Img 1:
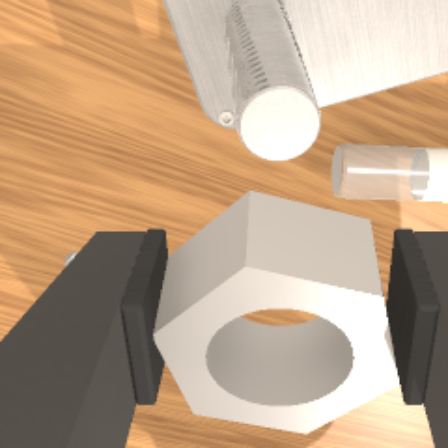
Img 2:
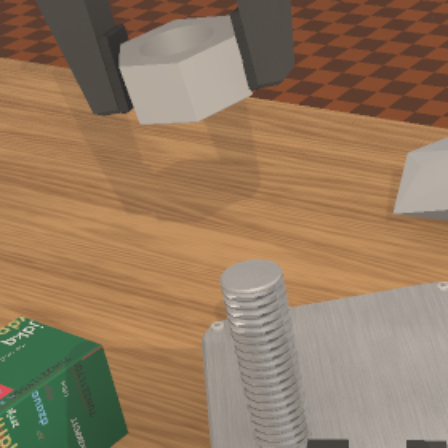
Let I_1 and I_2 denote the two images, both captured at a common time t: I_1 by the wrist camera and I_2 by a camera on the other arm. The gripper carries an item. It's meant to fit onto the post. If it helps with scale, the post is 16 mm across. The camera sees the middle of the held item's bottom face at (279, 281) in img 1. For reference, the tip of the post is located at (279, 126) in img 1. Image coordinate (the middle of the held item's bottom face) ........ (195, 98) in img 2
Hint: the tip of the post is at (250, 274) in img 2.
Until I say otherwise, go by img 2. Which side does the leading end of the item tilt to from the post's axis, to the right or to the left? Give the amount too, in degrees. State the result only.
right, 6.3°

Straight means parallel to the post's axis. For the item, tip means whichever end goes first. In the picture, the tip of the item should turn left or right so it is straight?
left

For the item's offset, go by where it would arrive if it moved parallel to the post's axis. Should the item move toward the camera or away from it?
toward

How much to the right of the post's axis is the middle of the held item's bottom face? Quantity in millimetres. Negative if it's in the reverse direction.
-4
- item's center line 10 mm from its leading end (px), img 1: (279, 337)
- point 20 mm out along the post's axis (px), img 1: (294, 188)
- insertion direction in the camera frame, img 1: [-0.11, -0.67, 0.74]
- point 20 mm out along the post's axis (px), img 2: (235, 200)
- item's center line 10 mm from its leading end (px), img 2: (181, 56)
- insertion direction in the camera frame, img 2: [0.08, 0.79, 0.61]
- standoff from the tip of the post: 45 mm
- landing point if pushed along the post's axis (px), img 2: (232, 269)
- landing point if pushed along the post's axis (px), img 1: (252, 115)

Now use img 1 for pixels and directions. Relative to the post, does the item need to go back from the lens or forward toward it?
Back from the lens, 3 mm.

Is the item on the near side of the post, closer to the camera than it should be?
Yes

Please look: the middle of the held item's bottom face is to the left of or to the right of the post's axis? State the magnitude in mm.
left, 5 mm

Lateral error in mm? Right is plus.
-5 mm
